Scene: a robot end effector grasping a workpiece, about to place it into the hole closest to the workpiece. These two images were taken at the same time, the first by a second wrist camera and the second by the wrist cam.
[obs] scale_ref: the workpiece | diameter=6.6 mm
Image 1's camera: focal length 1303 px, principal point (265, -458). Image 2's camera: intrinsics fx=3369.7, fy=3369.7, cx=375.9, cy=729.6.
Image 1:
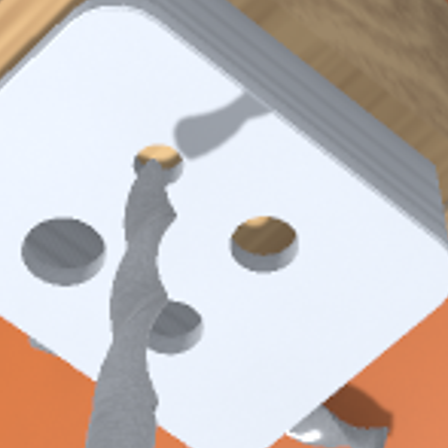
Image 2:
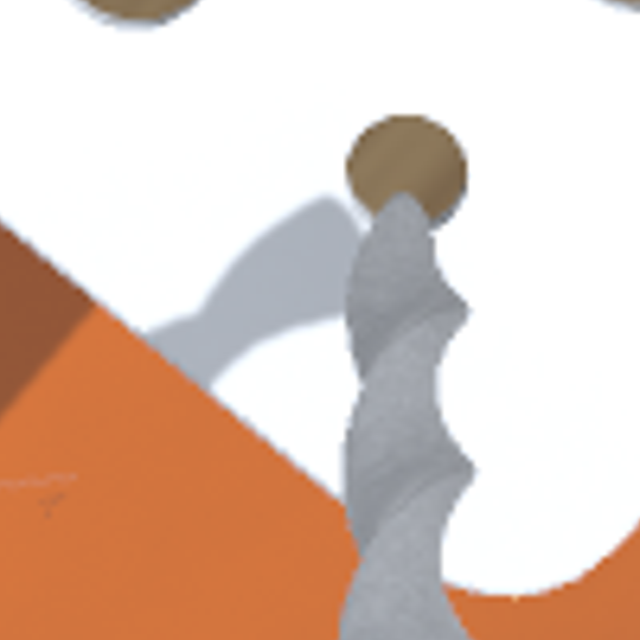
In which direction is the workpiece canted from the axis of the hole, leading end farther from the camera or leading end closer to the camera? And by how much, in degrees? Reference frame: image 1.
farther, 13 deg
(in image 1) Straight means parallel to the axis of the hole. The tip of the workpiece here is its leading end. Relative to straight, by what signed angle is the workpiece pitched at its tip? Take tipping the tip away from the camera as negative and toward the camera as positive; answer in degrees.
-13°
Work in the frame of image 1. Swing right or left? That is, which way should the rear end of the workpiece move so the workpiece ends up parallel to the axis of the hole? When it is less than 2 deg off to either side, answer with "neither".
neither
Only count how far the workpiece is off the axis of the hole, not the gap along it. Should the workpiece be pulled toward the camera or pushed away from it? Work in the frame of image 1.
pushed
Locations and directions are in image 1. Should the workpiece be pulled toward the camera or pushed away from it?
pushed
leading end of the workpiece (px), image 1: (154, 182)
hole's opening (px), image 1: (158, 165)
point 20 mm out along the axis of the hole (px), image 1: (147, 288)
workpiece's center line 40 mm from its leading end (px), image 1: (126, 400)
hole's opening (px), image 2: (406, 175)
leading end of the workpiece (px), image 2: (408, 246)
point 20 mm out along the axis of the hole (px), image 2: (404, 261)
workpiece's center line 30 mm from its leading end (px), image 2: (409, 537)
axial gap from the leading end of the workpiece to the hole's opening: 6 mm
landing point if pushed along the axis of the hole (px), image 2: (408, 222)
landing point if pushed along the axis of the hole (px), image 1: (157, 149)
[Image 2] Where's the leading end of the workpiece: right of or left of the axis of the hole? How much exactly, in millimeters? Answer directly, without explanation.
0 mm
